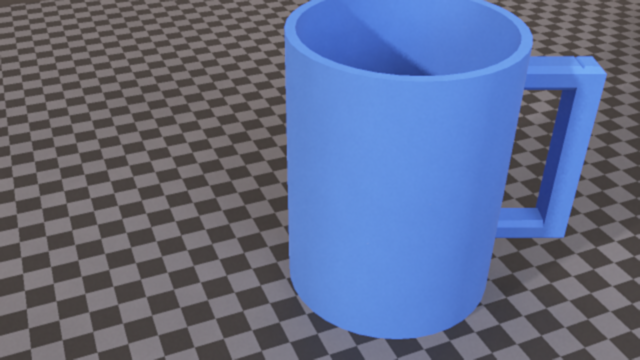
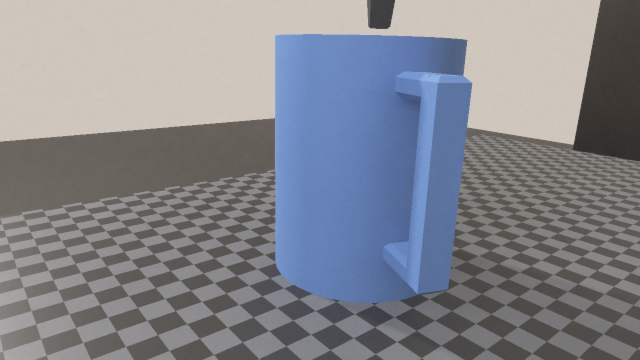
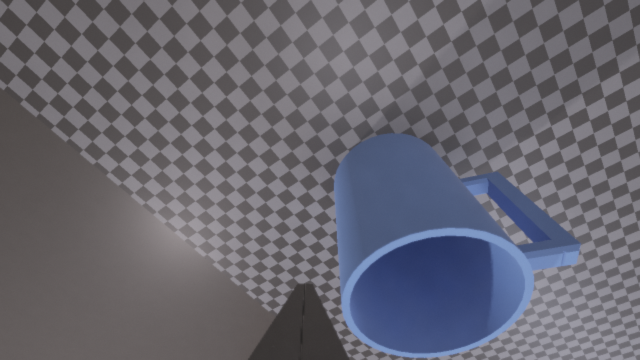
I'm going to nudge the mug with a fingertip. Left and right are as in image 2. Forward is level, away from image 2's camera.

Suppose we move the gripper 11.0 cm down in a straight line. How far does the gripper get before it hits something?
About 4.2 cm
